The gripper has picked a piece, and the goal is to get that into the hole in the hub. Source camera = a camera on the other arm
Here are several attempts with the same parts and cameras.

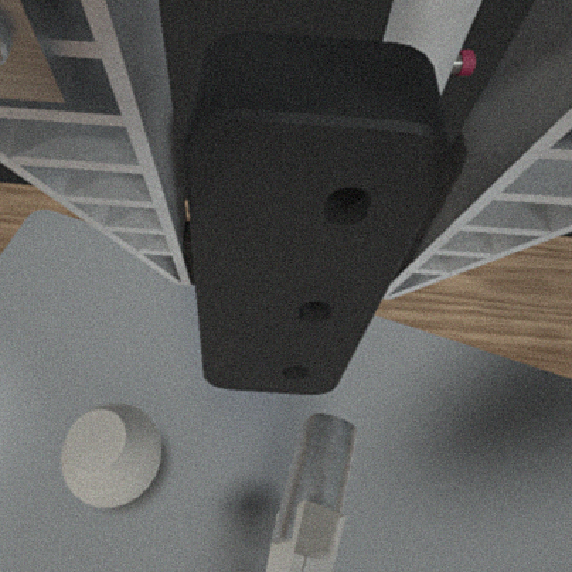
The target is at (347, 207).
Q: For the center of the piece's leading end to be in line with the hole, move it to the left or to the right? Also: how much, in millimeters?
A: 3.3 mm right

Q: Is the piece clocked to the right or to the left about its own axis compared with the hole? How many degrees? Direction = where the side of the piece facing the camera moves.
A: 9° right

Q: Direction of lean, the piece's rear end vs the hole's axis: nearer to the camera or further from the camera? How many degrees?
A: 4° nearer

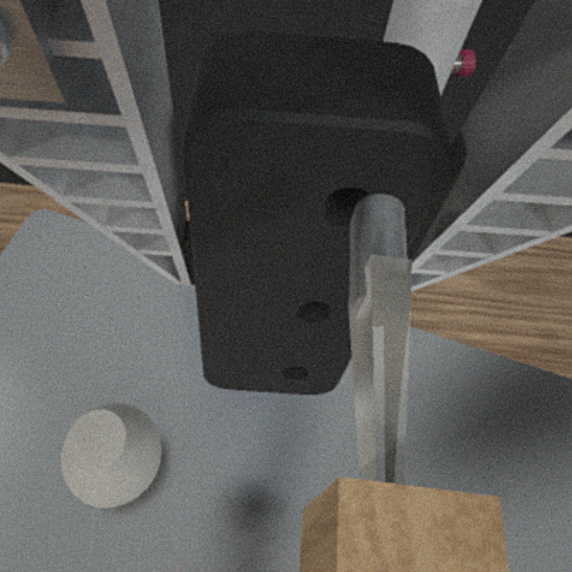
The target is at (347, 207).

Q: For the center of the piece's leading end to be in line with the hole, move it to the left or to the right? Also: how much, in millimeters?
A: 3.5 mm left

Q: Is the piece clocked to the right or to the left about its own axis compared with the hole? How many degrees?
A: 0°

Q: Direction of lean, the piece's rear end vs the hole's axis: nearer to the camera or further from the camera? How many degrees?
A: 1° further

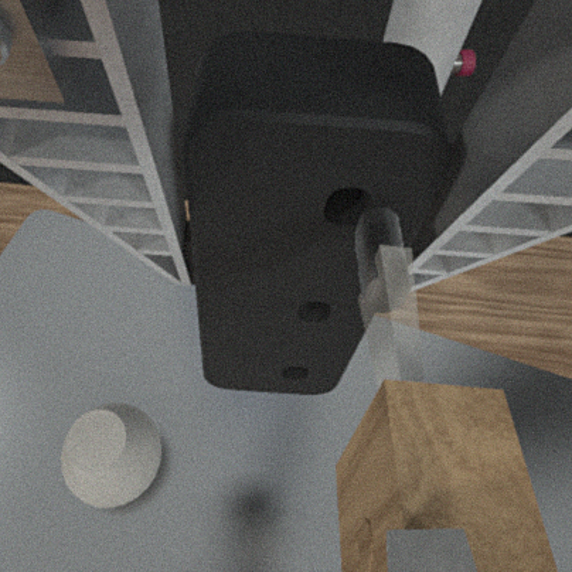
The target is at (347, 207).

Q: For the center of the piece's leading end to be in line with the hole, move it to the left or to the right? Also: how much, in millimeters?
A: 3.7 mm left

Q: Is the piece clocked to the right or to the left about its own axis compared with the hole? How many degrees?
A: 2° right

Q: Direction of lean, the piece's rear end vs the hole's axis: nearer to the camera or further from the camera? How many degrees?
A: 8° nearer
